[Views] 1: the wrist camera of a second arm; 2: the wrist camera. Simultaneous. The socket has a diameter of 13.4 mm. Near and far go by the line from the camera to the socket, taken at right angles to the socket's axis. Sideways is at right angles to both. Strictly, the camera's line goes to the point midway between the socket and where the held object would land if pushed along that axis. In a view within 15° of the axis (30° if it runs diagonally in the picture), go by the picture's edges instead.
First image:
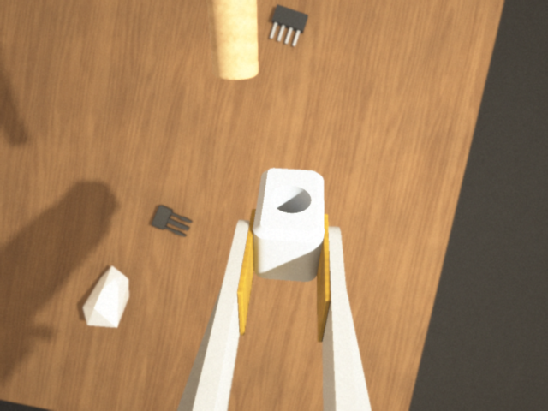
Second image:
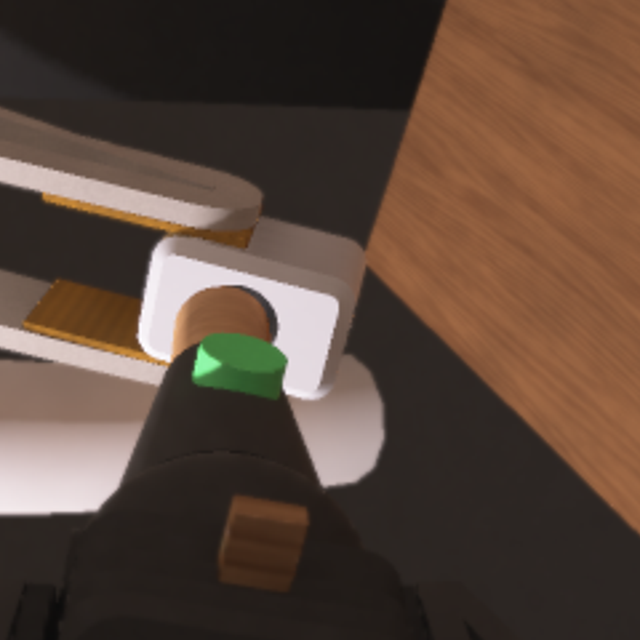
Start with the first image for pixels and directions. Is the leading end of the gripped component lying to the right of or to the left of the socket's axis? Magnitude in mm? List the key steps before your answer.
Tip at (235, 73), socket at (291, 198)
Gap along the axis ≈ 40.9 mm
Pushed straight in, it lands at (241, 190)
Its miss has a component of 49.9 px to the left
Scale that way ≈ 3.03 px/mm
Offset = 49.9 / 3.03 = 16.5 mm
Answer: left, 16.5 mm

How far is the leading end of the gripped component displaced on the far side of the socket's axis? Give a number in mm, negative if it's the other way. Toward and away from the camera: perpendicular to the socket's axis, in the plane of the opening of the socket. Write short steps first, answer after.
The first image: tip at (235, 73), socket at (291, 198)
The second image: tip at (221, 328), socket at (236, 324)
Let g be the gap along the axis, d the offset away from the first image's camera, and s the offset to the right in the first image
s ≈ -16.5 mm
In the first image it looks 31.5 mm out along the axis: 0.73 g + 0.68 d + 0.06 s = 31.5
In the second image it looks -1.4 mm across the axis (right is positive): 0.95 d + 0.31 s = -1.4
Solving: g = 40.9 mm, d = 3.9 mm
Answer: 3.9

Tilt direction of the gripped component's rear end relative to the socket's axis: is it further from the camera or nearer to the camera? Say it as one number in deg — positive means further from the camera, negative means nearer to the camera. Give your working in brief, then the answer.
If it were straight, the gripped component would be seen about 64° from end-on
It's seen about 76° from end-on
Its rear end leans 76 - 64 = 12° further from the camera, so its tip points nearer to the camera
Answer: 12

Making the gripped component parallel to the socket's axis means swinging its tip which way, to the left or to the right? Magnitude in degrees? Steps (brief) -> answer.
Tip at (235, 73)
10 mm back along its center line: (233, 32)
If it were straight, that would be at (233, 34)
The difference has a component of 0.9 px to the left
At about 4.09 px/mm, that's 0.9 / 4.09 = 0.2 mm
Its rear end leans asin(0.2 / 10) = 1° that way, so its tip points to the right
Answer: left, 1°

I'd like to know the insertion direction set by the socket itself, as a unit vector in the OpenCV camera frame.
[-0.02, 0.71, 0.70]

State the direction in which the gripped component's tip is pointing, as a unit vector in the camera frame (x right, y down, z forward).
[0.00, 0.84, 0.55]

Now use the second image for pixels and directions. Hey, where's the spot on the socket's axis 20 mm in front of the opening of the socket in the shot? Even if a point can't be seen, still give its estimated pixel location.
(211, 374)

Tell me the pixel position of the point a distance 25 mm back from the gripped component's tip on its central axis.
(221, 418)

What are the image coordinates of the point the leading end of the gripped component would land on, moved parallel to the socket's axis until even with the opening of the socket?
(274, 231)
